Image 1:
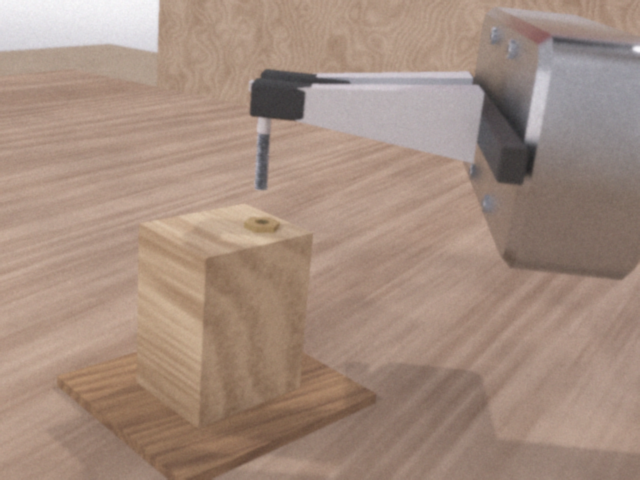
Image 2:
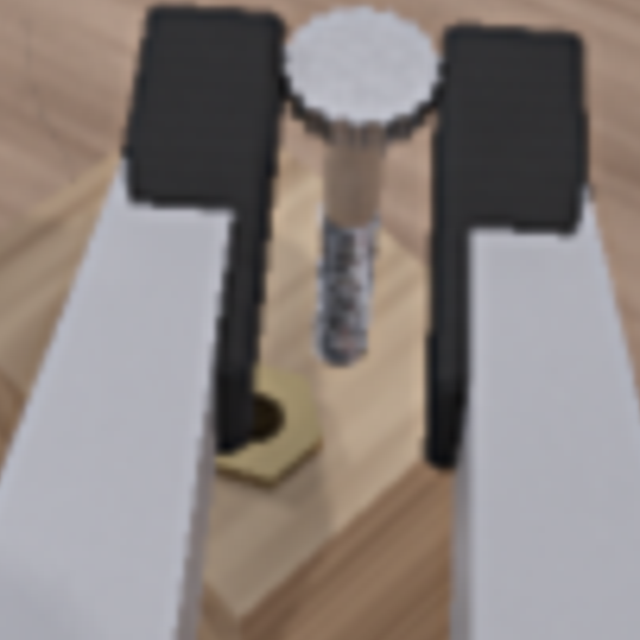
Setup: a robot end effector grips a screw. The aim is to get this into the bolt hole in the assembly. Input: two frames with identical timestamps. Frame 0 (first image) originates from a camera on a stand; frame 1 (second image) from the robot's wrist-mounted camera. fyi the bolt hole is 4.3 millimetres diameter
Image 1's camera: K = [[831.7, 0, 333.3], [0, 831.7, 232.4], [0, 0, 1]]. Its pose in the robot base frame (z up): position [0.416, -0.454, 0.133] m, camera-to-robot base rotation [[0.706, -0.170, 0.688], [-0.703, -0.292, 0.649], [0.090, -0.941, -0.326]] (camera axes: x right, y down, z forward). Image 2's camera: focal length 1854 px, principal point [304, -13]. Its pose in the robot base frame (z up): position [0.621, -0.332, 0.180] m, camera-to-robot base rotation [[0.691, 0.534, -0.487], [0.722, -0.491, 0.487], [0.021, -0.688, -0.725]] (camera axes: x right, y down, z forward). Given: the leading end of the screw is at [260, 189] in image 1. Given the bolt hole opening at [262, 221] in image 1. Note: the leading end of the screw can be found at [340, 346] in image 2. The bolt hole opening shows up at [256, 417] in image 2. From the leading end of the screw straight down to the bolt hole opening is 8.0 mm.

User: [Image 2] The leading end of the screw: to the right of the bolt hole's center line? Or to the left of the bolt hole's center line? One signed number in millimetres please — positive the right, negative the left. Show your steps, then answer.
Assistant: Lower end at [340, 346], bolt hole at [256, 417]
Gap along the axis ≈ 8.0 mm
Pushed straight in, it lands at [336, 404]
Its miss has a component of 79.0 px to the right
Scale that way ≈ 13.17 px/mm
Offset = 79.0 / 13.17 = 6.0 mm
Final answer: +6.0
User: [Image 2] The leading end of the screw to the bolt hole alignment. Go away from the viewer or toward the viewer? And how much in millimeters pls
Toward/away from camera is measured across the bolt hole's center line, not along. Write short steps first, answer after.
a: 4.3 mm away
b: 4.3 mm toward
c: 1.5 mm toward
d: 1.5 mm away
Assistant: Image 2: lower end at [340, 346], bolt hole at [256, 417]
Image 1: lower end at [260, 189], bolt hole at [262, 221]
Let g be the gap along the axis, d the offset away from image 2's camera, and s the offset to the right in image 2
s ≈ 6.0 mm
In image 2 it looks 5.1 mm out along the axis: 0.51 g + 0.86 d - 0.04 s = 5.1
In image 1 it looks 9.5 mm out along the axis: 0.95 g + 0.02 d + 0.32 s = 9.5
Solving: g = 7.9 mm, d = 1.5 mm
Final answer: c
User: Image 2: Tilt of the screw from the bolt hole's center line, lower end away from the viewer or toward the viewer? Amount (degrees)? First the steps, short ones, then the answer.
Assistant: If it were straight, the screw would be seen about 33° from end-on
It's seen about 33° from end-on
Its top leans 33 - 33 = 0°
Final answer: 0°
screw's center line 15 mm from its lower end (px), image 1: [263, 138]
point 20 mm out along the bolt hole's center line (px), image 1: [266, 154]
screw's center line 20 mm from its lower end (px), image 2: [353, 176]
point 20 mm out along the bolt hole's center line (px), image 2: [257, 264]
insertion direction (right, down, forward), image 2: [-0.02, 0.69, 0.72]
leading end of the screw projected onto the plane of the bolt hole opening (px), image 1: [259, 215]
